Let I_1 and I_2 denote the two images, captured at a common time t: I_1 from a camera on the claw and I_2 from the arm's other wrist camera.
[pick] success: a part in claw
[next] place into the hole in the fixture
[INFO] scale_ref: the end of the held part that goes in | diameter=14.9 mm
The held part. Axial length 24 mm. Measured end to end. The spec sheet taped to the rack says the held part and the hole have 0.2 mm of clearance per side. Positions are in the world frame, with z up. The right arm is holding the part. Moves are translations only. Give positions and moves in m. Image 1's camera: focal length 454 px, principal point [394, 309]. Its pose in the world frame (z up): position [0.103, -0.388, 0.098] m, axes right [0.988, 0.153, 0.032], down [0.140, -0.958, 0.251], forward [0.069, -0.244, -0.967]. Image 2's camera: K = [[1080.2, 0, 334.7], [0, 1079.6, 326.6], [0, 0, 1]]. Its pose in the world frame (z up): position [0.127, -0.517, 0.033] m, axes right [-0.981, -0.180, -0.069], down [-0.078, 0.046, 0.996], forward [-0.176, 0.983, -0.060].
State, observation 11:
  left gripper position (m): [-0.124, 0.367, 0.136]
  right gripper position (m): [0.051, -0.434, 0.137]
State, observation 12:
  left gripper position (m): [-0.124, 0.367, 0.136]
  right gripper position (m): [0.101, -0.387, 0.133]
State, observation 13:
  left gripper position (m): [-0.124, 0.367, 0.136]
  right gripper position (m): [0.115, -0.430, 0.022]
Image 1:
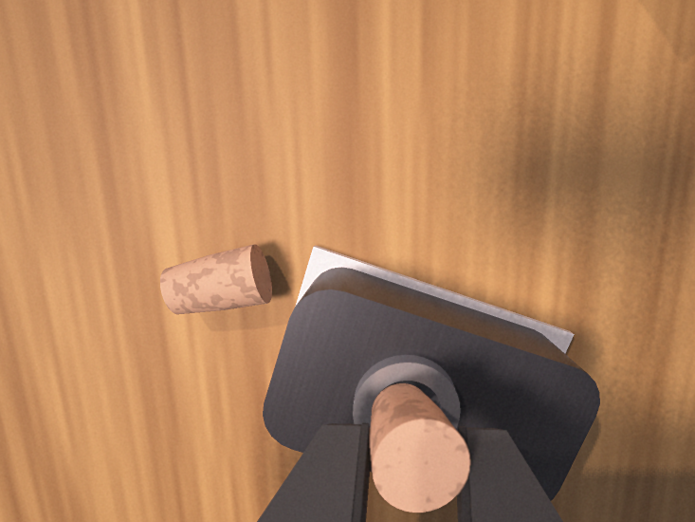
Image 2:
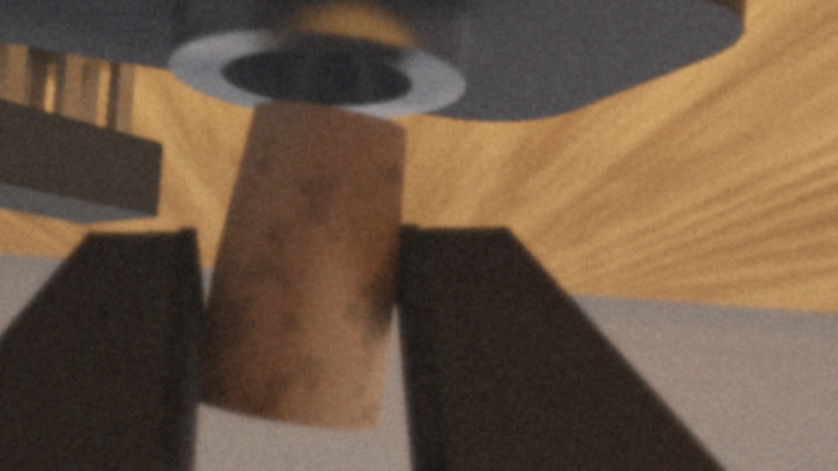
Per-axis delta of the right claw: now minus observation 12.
[0.014, -0.043, -0.111]
